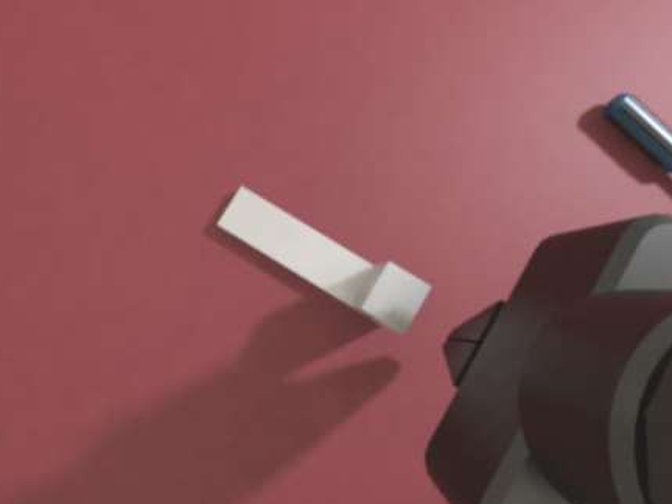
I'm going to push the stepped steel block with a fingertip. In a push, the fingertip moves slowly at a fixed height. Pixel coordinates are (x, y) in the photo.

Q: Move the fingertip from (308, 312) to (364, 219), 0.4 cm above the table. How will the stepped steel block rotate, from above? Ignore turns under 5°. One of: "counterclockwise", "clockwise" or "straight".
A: clockwise
